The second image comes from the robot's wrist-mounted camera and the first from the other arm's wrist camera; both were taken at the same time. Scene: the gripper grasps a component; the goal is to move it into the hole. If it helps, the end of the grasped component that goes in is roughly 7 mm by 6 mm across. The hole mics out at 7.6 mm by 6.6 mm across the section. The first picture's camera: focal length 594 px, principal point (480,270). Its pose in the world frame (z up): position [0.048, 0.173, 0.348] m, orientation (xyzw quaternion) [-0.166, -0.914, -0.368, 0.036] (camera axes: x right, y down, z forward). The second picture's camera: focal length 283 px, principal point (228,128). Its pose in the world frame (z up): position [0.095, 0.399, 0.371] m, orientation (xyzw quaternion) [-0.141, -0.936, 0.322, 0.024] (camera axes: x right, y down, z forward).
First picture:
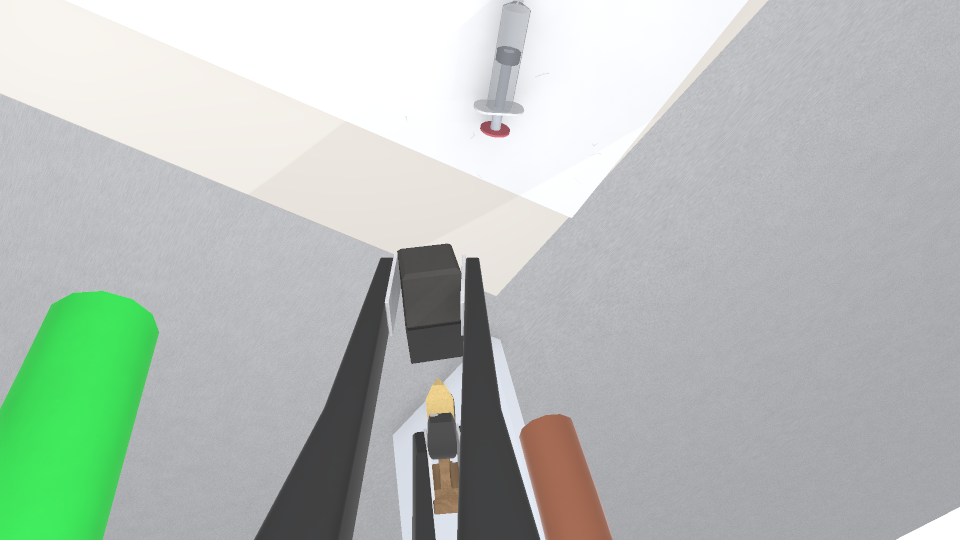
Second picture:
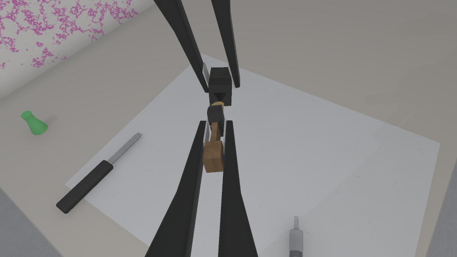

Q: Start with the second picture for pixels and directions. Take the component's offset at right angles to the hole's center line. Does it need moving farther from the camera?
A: Yes.
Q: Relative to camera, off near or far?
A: Near
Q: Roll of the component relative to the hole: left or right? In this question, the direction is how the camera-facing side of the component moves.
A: left
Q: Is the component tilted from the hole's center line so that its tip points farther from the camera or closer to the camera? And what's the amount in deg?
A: 3° closer
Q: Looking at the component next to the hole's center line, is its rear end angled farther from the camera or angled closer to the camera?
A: farther
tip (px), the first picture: (438,382)
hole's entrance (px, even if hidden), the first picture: (434,343)
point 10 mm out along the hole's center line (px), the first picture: (437,375)
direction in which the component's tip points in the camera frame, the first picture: [-0.02, -0.85, -0.52]
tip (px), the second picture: (218,103)
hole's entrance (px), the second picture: (219,96)
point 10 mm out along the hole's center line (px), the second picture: (219,105)
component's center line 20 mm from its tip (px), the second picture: (216,126)
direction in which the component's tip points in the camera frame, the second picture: [0.02, -0.66, 0.75]
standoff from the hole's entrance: 10.5 mm
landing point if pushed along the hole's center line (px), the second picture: (219,93)
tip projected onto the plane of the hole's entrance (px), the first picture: (435,348)
